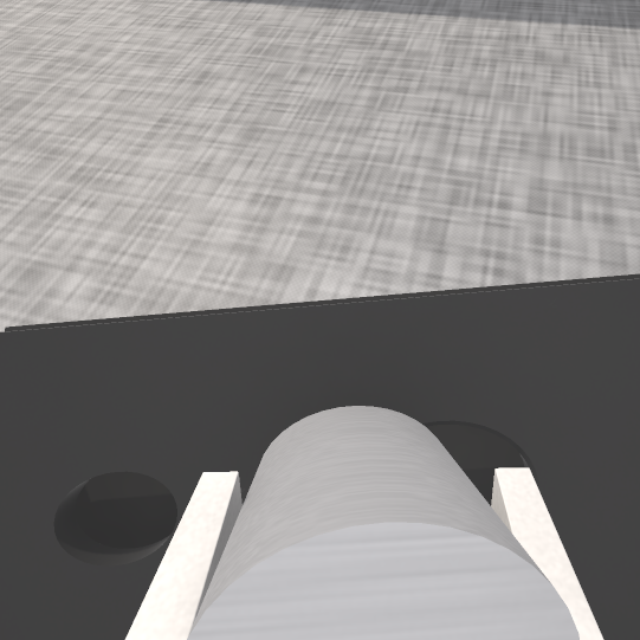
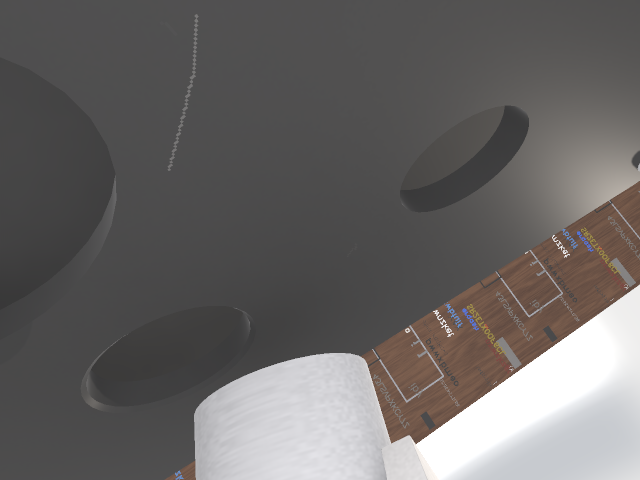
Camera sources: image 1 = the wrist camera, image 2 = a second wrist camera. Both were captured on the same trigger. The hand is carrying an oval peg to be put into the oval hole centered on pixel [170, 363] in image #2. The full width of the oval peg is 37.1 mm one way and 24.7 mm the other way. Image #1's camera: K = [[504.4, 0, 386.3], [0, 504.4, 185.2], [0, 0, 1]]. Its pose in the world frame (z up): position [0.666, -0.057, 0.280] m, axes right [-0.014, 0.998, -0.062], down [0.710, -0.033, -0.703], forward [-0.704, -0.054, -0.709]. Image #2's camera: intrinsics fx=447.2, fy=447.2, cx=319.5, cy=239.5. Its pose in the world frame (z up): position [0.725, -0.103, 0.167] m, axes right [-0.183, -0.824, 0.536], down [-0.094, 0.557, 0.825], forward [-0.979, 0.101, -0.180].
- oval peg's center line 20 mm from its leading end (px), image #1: (361, 517)
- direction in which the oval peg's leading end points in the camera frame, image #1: [-0.11, 0.22, 0.97]
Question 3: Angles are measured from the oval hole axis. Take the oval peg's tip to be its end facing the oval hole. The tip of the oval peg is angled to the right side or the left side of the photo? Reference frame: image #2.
It is angled to the right side.
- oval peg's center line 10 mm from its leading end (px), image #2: (288, 445)
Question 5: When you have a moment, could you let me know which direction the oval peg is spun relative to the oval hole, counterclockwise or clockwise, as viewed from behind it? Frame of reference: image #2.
Clockwise
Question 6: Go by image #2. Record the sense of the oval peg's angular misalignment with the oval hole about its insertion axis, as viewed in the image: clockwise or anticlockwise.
clockwise
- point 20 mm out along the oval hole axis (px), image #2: (181, 456)
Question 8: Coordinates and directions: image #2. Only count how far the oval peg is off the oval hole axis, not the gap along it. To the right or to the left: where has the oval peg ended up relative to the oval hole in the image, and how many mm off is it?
To the right, 20.1 mm
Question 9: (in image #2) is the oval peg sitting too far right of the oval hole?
yes
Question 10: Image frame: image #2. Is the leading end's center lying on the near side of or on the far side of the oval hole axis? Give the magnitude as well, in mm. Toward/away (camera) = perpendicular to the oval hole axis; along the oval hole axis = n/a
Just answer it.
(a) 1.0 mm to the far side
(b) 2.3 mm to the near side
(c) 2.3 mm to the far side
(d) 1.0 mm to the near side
b
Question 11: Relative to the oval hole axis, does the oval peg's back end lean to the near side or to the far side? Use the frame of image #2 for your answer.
far side
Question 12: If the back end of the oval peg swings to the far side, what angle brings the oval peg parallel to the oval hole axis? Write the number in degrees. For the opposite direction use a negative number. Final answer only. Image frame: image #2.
-5
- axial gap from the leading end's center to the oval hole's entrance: 14.7 mm
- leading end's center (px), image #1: (355, 474)
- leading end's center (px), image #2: (280, 393)
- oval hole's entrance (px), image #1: (445, 490)
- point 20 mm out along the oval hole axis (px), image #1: (455, 534)
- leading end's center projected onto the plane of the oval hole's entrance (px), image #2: (263, 334)
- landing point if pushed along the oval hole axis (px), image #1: (360, 450)
